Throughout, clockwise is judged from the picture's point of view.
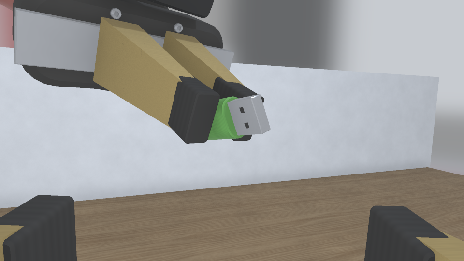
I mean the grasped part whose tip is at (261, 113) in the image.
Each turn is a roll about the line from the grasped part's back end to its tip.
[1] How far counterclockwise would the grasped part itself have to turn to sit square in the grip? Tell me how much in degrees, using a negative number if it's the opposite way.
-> -20
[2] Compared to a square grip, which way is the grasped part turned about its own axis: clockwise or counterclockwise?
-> Counterclockwise
